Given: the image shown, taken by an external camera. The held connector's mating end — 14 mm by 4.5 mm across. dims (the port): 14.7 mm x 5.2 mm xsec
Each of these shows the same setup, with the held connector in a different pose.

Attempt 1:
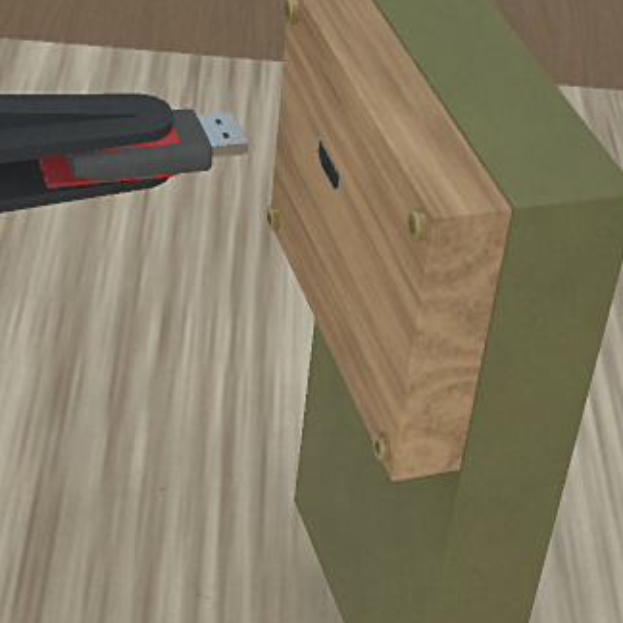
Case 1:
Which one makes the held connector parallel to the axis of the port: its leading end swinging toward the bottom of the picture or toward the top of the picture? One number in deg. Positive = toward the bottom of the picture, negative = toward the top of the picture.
0
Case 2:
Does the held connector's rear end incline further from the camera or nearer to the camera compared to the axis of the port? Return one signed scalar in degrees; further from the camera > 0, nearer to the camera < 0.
-1
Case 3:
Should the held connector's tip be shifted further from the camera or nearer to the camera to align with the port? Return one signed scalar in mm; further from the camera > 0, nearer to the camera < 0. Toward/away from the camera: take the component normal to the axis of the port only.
-11.8
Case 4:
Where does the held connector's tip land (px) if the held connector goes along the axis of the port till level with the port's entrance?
[309, 129]

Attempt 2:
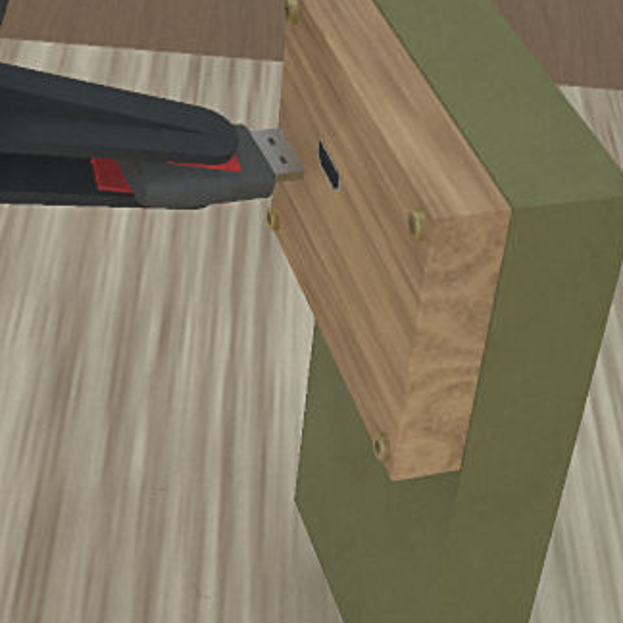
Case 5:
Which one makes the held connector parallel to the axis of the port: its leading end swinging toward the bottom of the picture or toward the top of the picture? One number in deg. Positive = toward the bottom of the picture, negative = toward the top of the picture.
1
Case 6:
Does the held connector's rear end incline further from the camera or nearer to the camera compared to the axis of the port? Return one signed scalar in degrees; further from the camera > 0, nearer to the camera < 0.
-14
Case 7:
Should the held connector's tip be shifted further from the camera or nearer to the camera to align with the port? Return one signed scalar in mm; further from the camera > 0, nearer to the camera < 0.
-1.3
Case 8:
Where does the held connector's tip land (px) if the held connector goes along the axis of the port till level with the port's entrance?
[325, 152]

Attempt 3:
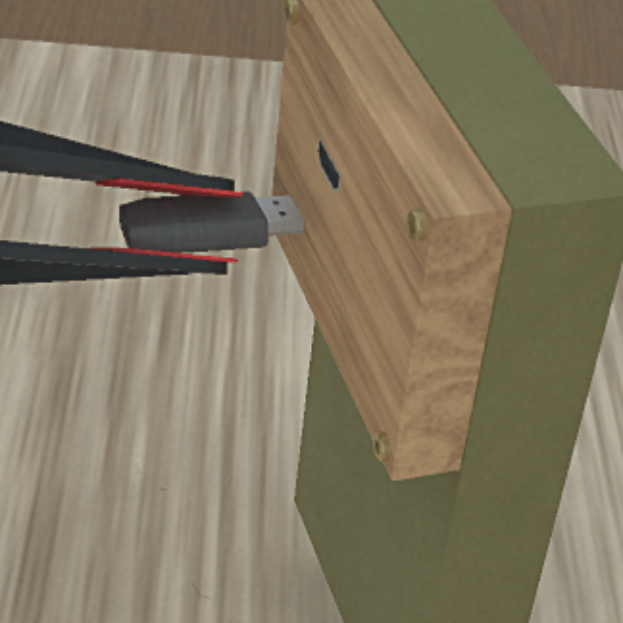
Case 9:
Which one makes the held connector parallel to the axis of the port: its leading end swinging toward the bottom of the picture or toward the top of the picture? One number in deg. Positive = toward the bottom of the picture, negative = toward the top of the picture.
-3
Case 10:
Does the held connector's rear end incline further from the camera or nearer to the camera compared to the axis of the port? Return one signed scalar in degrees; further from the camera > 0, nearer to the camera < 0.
2
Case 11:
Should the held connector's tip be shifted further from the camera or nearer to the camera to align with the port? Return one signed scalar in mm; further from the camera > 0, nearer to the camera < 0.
-6.1
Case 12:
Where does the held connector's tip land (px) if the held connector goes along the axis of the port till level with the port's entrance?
[325, 213]

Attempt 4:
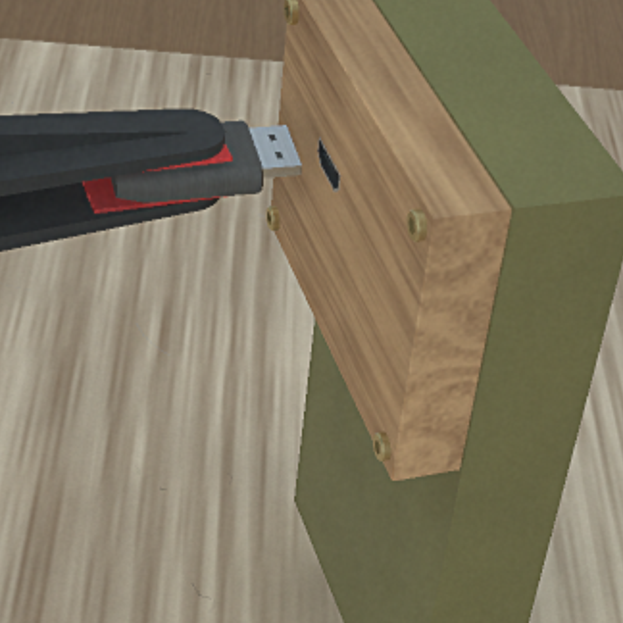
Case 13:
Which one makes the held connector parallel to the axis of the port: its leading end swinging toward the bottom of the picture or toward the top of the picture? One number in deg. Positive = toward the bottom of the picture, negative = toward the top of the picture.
-1
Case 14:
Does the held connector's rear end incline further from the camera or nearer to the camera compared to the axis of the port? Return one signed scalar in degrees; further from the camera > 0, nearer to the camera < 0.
3
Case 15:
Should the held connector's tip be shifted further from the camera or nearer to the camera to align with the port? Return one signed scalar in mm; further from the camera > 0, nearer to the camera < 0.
13.5
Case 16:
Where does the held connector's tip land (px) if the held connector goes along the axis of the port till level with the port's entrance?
[345, 148]

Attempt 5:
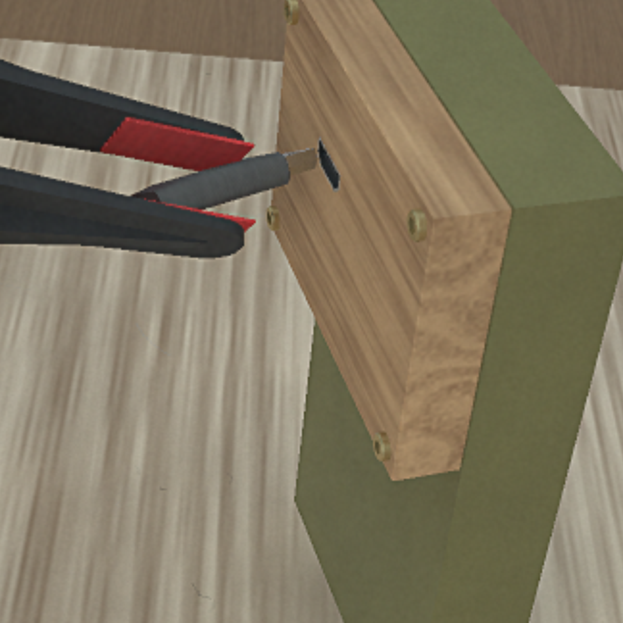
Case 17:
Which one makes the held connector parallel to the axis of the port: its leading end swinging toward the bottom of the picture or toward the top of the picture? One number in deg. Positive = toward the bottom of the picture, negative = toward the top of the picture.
9
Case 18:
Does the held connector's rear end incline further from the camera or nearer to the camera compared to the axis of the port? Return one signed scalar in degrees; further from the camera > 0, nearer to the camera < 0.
-14
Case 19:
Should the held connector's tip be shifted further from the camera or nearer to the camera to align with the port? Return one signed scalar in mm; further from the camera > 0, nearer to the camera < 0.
4.2
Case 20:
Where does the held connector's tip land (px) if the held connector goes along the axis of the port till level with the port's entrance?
[333, 157]

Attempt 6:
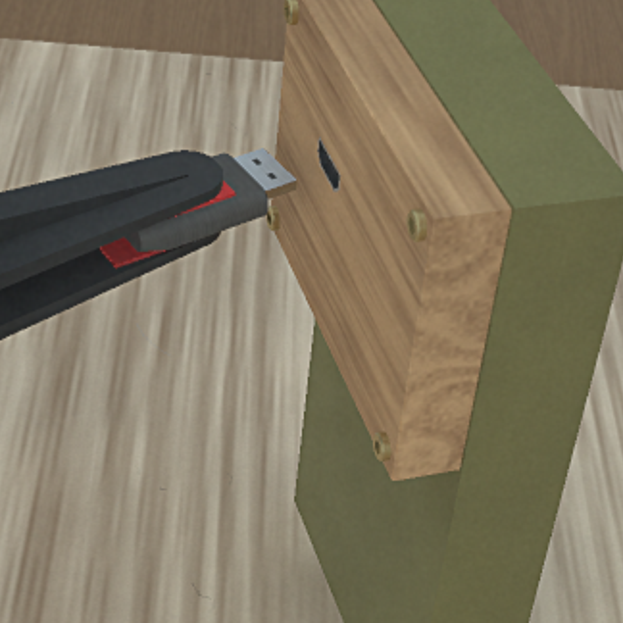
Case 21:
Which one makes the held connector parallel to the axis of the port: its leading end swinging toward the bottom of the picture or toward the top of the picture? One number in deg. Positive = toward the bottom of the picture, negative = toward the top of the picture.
12
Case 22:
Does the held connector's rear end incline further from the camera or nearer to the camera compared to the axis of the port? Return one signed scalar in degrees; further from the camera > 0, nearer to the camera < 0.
-12
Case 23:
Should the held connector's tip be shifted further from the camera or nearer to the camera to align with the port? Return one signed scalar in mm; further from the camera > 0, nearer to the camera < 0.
0.3
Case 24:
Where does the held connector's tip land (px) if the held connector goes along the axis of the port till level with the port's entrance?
[328, 166]

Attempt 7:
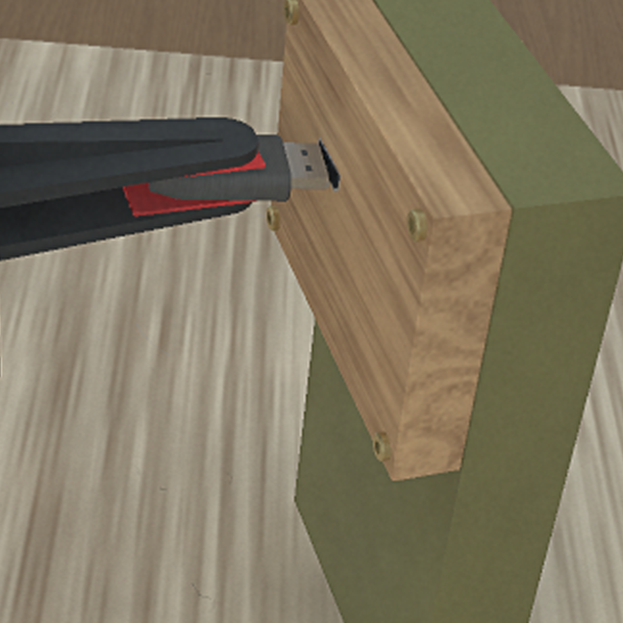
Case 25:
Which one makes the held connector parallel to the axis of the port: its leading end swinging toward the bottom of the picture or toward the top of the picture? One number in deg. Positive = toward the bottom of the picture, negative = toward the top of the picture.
-7
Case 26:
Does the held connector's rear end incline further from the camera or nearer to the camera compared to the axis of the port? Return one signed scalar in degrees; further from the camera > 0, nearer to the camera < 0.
5
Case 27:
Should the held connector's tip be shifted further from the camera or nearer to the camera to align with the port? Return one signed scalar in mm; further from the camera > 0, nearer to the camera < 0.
-0.1
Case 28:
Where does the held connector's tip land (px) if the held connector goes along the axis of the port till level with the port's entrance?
[328, 168]

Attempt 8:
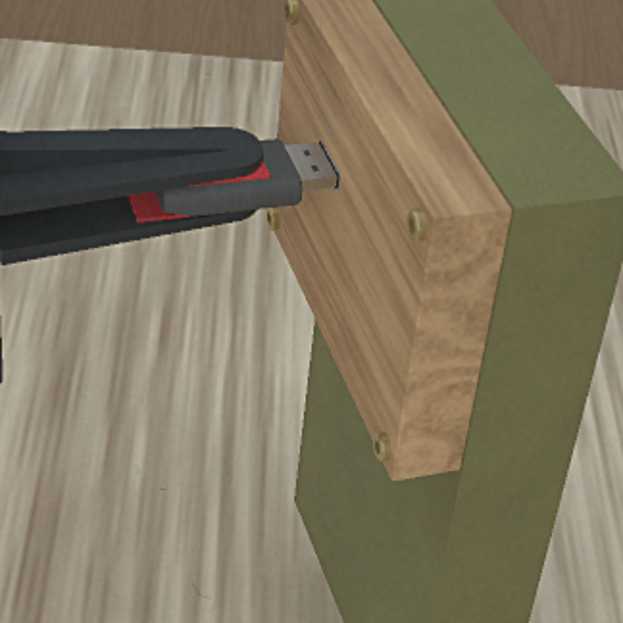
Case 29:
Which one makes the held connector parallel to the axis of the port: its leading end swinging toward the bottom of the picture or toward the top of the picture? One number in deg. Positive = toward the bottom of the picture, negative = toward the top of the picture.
0
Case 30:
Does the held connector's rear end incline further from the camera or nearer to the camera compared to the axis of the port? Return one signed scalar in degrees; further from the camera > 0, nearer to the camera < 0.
0
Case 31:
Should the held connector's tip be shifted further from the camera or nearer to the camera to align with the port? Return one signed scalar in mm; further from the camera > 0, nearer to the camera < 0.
0.0
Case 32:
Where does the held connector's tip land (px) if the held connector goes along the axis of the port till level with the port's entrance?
[328, 167]
